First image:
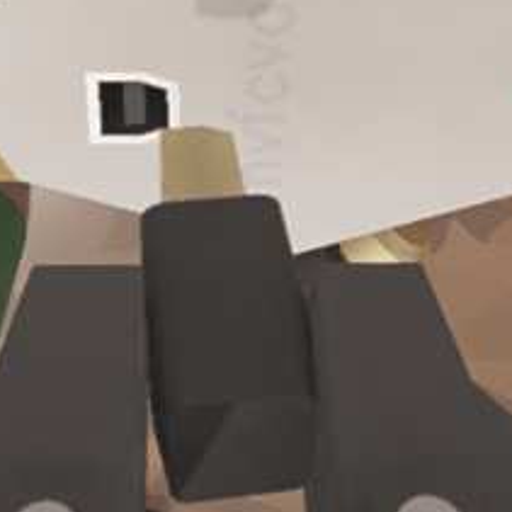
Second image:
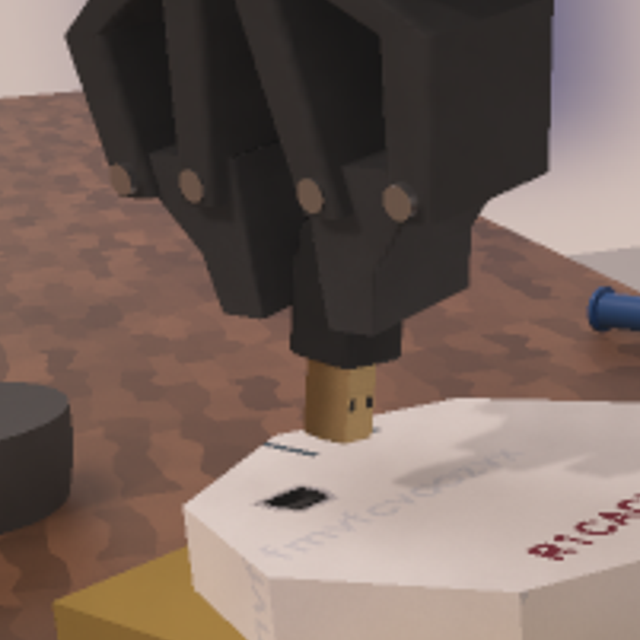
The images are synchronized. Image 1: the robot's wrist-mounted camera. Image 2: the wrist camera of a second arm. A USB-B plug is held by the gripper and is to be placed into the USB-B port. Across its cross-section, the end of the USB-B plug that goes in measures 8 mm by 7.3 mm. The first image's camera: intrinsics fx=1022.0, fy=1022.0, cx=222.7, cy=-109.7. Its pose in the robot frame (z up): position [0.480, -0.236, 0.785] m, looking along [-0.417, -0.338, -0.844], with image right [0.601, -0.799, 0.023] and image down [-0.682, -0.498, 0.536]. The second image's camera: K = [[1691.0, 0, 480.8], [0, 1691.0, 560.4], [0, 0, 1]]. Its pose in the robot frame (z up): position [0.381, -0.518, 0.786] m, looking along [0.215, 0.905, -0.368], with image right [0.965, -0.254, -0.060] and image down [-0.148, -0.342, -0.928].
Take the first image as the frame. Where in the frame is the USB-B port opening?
(133, 108)

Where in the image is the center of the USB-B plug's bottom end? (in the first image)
(195, 156)

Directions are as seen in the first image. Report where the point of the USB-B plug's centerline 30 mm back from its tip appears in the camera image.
(239, 432)

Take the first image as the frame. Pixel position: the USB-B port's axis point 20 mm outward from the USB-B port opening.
(122, 263)

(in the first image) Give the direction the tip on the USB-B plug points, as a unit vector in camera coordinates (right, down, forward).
[-0.13, -0.44, 0.89]

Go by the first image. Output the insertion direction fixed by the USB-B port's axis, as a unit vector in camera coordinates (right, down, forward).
[-0.02, -0.54, 0.84]

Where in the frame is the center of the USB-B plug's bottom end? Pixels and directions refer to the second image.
(340, 435)

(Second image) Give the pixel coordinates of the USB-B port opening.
(298, 499)

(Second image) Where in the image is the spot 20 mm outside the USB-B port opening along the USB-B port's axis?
(284, 370)

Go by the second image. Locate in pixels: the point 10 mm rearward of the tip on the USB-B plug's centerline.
(344, 369)

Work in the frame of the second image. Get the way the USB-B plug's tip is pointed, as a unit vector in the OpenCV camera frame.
[-0.09, 0.93, 0.35]

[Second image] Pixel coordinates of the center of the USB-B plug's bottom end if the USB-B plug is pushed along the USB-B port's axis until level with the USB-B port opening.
(346, 500)

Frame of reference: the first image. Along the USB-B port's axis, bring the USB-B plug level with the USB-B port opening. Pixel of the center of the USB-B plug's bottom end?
(195, 85)

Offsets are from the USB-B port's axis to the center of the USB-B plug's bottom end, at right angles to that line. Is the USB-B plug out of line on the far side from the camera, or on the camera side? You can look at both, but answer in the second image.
On the camera side, 2 mm.

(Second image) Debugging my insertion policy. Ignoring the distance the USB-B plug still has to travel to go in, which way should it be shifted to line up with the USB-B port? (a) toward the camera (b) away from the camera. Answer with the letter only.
b

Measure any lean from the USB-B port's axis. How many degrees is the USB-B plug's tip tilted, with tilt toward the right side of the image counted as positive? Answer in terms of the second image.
-9°

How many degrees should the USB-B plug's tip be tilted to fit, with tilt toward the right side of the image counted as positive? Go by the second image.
9°

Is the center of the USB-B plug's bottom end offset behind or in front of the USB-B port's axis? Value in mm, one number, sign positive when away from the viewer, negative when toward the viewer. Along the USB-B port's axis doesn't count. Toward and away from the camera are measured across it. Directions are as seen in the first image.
-4

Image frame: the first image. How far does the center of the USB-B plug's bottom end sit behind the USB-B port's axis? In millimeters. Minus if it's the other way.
-4

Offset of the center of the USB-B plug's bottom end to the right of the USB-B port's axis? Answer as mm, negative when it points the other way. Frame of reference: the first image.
7

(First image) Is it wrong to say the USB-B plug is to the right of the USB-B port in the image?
No

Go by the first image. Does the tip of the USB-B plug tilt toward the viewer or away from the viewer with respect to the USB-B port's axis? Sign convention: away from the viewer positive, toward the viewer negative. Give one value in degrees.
6

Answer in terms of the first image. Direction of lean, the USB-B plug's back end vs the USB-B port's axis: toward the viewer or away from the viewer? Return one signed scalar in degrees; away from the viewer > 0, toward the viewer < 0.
-6
